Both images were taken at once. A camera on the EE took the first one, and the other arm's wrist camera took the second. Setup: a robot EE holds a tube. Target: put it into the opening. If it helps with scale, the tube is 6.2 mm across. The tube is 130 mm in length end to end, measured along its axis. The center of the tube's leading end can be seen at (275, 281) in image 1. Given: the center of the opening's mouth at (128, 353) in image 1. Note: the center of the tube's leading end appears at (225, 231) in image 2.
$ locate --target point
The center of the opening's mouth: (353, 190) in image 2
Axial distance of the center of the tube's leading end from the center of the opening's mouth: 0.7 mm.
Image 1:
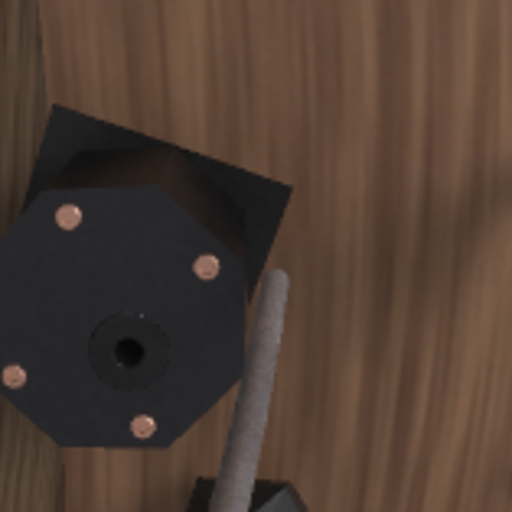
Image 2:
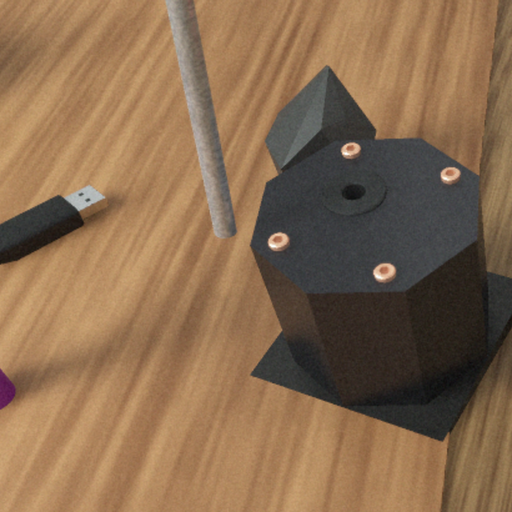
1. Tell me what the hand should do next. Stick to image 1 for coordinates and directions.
Tilt the tube's rear end 4° right and 10° closer to the camera, pivoting on its leading end. Shift the tube 31 mm left and 22 mm farther from the camera. Then slide it straight in.
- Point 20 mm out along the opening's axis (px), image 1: (117, 385)
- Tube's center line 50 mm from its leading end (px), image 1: (252, 402)
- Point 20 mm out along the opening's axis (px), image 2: (340, 134)
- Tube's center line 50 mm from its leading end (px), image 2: (191, 60)
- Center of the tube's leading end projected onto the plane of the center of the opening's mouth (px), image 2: (226, 233)
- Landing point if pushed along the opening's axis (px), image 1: (275, 280)
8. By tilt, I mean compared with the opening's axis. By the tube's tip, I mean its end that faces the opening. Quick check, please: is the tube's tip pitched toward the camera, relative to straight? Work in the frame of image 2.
Yes
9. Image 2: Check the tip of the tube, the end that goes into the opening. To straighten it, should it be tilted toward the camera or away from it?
Away from it
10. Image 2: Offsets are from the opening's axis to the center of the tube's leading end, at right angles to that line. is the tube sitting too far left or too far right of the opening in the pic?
too far left
